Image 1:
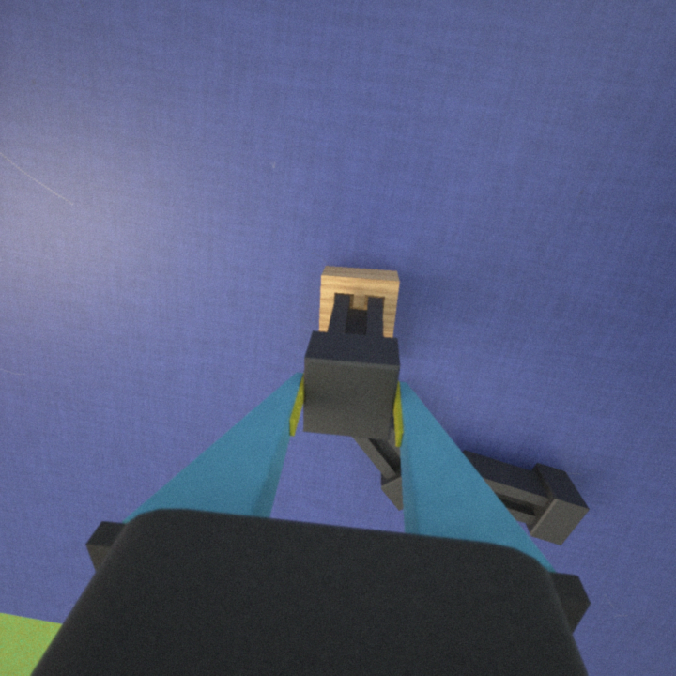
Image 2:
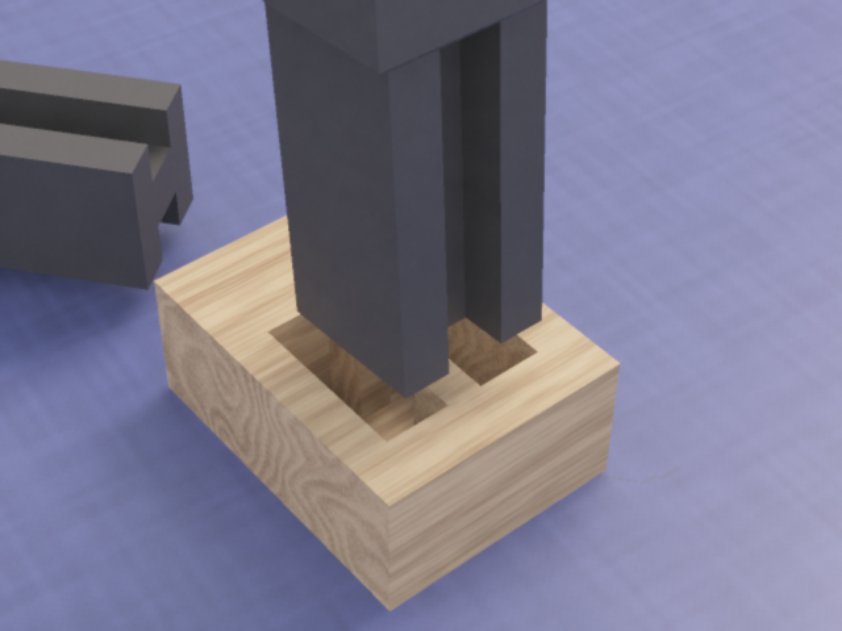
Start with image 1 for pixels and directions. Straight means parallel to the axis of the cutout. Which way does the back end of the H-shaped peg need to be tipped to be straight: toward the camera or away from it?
The back end needs to be tipped toward the camera.

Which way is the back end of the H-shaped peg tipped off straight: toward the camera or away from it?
The back end is tipped away from the camera.

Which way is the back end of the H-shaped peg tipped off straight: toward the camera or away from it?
The back end is tipped away from the camera.

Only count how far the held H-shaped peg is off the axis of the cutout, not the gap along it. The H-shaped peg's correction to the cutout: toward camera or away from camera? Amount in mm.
Away from camera, 3 mm.
